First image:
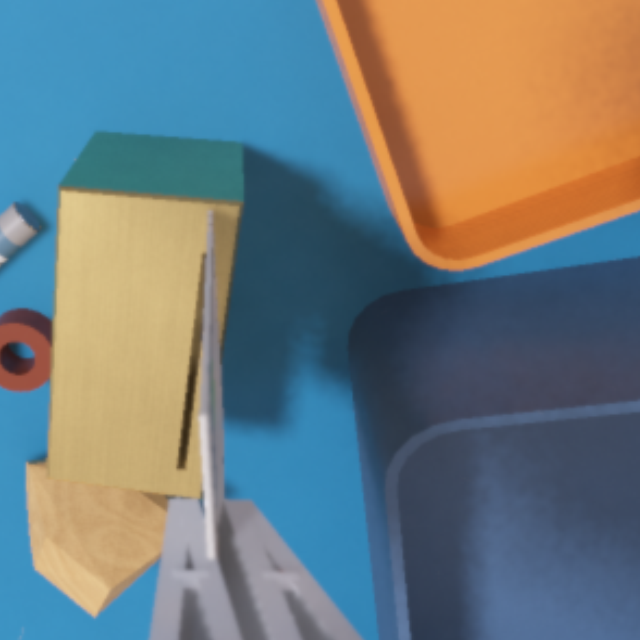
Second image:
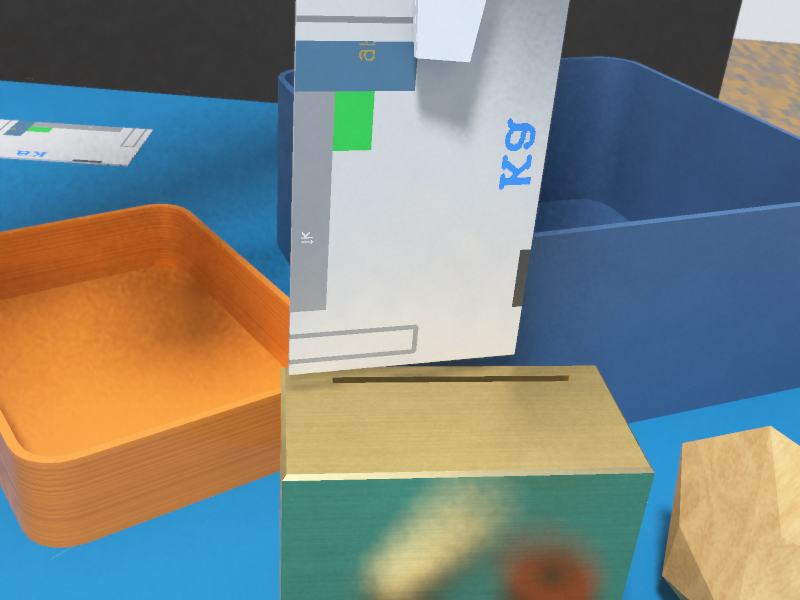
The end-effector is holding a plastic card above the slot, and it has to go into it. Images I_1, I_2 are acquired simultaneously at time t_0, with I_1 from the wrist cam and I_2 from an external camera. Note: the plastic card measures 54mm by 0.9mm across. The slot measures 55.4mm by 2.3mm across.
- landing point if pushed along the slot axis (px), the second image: [404, 369]
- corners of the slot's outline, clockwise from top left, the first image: [202, 252], [212, 253], [185, 469], [176, 468]
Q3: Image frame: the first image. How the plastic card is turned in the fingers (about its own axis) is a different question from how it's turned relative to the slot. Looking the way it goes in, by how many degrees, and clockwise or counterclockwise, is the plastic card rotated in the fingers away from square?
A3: It's rotated 9.2° counterclockwise away from square.
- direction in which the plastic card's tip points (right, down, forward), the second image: [-0.07, 0.88, 0.47]
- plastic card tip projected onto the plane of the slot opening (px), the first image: [216, 326]
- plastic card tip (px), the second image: [405, 363]
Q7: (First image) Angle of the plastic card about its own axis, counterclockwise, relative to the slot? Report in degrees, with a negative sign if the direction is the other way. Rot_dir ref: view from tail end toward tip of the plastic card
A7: +9.4
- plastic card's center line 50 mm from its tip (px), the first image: [215, 449]
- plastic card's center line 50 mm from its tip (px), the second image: [423, 156]
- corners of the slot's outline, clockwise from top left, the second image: [333, 377], [568, 375], [571, 381], [333, 383]
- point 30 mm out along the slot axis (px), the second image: [467, 262]
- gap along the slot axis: 0.0017 m
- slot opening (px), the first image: [193, 367]
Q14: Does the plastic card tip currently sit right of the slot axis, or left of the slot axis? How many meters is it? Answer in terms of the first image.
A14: right, 0.0044 m
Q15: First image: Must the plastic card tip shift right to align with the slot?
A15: no
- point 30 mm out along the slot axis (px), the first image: [187, 434]
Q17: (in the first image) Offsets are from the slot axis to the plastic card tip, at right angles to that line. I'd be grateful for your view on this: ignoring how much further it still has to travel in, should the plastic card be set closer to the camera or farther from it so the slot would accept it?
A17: farther
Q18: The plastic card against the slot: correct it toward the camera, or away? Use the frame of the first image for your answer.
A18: away
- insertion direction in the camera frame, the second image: [-0.07, 0.87, 0.49]
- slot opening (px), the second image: [453, 379]
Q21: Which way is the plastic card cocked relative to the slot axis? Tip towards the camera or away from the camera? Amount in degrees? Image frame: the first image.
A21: towards, 0.4°
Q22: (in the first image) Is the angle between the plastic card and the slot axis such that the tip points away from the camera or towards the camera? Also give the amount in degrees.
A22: towards, 0.4°
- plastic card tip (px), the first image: [216, 329]
